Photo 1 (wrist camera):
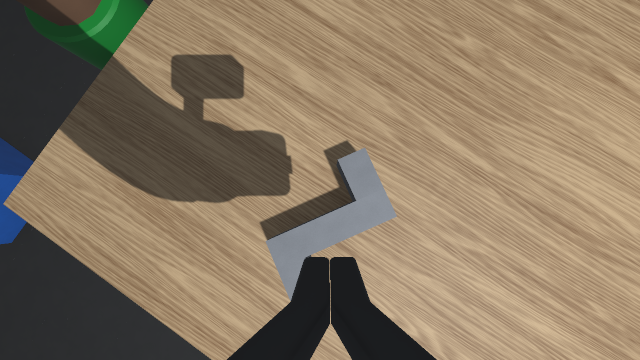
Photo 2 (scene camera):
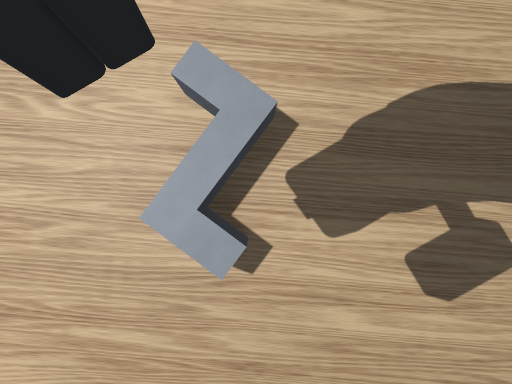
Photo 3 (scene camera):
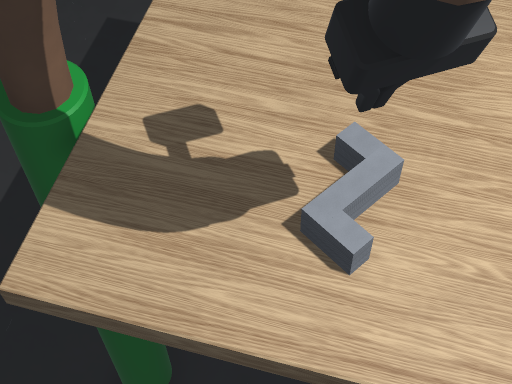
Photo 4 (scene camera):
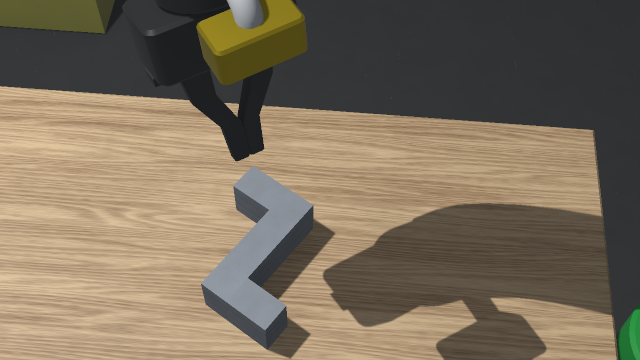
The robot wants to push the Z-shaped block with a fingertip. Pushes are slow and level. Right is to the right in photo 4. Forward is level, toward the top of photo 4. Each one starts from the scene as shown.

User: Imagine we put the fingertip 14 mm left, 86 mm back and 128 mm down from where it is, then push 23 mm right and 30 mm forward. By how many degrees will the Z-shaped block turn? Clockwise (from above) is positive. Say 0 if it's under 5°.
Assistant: -14

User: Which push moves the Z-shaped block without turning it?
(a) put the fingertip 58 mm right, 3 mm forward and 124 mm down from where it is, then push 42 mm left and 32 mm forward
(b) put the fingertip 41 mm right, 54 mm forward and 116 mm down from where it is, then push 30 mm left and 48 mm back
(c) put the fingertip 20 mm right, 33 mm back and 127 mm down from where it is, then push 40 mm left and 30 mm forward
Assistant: (b)

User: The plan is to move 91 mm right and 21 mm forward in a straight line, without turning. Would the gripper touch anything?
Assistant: No.

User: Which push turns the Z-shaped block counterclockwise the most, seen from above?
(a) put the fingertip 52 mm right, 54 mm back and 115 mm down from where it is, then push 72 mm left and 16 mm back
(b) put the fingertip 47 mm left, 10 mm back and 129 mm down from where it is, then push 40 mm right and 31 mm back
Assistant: (b)

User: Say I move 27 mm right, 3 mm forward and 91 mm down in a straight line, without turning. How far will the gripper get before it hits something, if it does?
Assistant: All the way

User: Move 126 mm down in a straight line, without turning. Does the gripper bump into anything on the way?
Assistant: Yes

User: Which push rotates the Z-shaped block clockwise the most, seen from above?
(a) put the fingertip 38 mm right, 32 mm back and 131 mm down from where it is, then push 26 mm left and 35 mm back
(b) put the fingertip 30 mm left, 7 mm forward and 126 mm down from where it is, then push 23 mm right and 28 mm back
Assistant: (a)

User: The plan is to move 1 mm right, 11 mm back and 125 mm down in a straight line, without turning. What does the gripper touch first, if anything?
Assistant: The Z-shaped block
